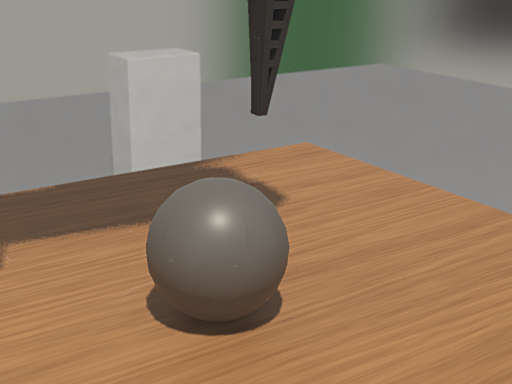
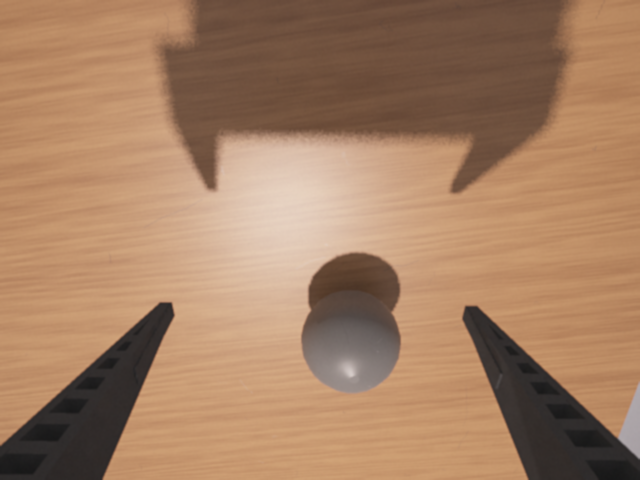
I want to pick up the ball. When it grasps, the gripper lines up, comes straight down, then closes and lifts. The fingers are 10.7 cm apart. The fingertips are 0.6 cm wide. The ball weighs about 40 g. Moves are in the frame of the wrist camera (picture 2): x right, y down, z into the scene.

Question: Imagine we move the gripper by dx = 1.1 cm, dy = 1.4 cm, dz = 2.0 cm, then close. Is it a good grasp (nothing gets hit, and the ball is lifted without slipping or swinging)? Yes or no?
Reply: No

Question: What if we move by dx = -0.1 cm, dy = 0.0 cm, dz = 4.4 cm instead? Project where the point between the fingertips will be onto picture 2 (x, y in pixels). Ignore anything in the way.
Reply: [317, 293]

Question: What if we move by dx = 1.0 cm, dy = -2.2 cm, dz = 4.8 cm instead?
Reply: [339, 247]
